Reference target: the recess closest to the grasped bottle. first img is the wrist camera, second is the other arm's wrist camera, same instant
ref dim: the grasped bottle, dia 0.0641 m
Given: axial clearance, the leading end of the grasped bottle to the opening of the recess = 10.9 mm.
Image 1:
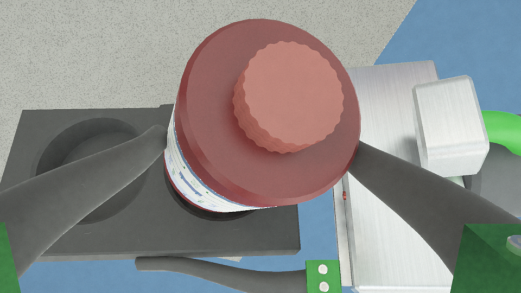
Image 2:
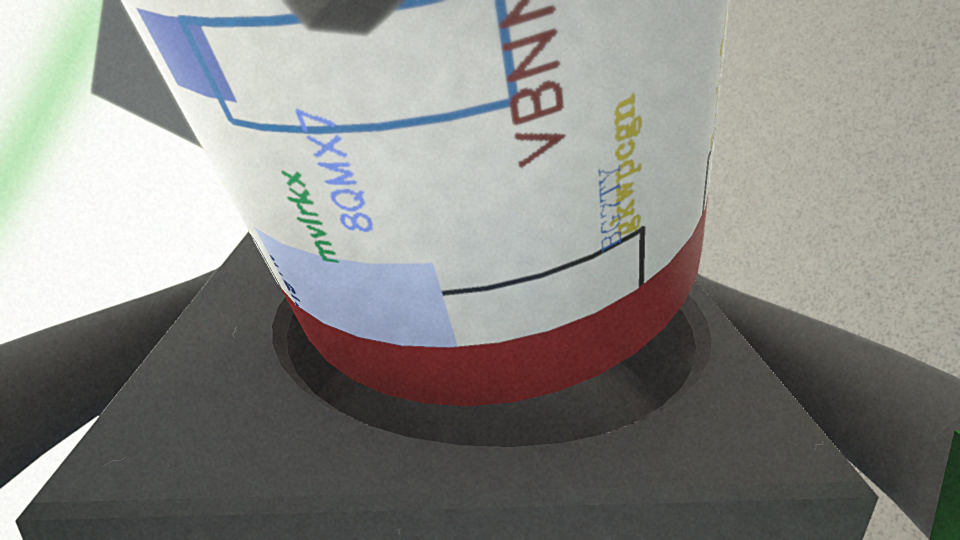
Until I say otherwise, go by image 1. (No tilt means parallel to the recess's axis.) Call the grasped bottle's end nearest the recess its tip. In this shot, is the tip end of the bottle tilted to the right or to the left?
It's tilted to the left.
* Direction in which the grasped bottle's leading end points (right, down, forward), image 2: [0.17, 0.72, 0.68]
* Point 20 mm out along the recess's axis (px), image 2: (493, 191)
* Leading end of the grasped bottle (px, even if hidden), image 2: (491, 244)
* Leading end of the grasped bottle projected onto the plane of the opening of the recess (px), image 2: (490, 304)
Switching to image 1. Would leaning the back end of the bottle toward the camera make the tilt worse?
Yes
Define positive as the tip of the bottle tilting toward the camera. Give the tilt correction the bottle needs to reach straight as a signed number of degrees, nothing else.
16
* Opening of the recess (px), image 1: (222, 162)
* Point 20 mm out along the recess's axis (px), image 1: (219, 149)
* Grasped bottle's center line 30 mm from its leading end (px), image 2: (456, 71)
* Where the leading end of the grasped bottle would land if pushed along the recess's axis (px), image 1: (222, 162)
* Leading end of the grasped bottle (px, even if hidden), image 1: (221, 155)
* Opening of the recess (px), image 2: (491, 304)
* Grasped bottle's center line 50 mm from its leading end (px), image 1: (245, 134)
